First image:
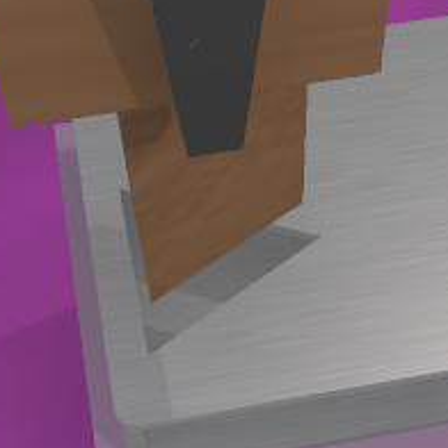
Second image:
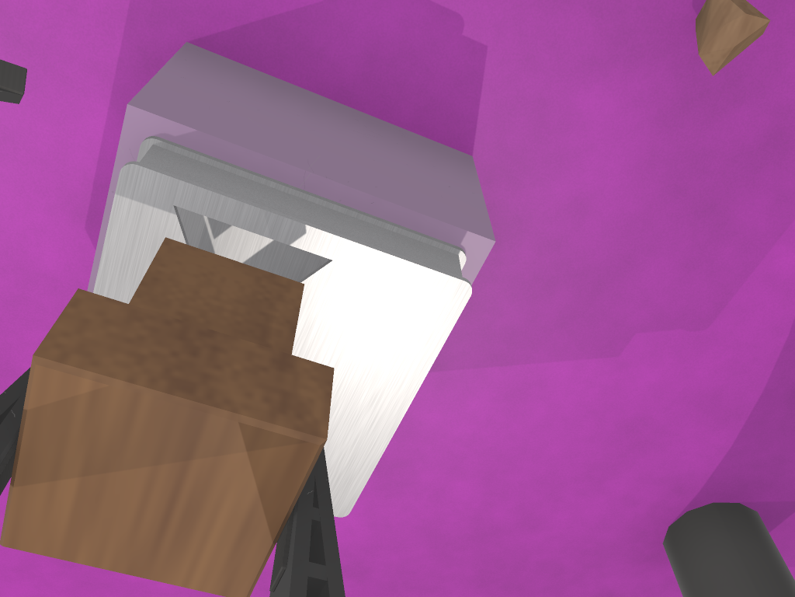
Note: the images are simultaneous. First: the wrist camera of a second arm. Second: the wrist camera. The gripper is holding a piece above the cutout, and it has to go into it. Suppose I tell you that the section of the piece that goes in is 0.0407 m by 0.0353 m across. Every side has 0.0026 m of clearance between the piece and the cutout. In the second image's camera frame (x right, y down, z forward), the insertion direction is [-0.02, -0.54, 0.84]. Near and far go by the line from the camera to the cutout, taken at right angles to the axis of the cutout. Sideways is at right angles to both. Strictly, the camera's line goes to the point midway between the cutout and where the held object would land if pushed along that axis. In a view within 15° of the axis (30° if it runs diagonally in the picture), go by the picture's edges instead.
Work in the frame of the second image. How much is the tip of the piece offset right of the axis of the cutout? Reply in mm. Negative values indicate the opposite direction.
-2.5
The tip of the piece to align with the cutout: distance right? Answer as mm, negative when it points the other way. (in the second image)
+2.5
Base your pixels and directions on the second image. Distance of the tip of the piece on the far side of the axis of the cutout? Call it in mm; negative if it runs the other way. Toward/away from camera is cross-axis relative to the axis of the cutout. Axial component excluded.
-0.2
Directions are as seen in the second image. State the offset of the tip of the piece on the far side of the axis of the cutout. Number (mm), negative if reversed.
-0.2
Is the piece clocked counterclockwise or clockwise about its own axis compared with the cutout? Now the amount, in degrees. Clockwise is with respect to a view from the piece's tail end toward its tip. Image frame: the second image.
0.0°
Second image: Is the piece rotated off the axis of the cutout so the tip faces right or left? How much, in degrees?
0.1° right
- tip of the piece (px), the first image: (193, 222)
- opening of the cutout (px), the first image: (196, 256)
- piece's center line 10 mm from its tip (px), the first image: (190, 188)
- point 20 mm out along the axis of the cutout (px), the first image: (190, 192)
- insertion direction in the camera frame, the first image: [0.02, 0.55, 0.84]
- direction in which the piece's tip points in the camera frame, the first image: [0.02, 0.54, 0.84]
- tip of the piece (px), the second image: (226, 291)
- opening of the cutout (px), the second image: (242, 271)
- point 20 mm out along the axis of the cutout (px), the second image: (230, 307)
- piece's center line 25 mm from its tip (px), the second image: (208, 342)
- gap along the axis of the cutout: 13.6 mm
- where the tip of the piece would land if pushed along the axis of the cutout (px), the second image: (234, 268)
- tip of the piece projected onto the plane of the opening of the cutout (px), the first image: (197, 265)
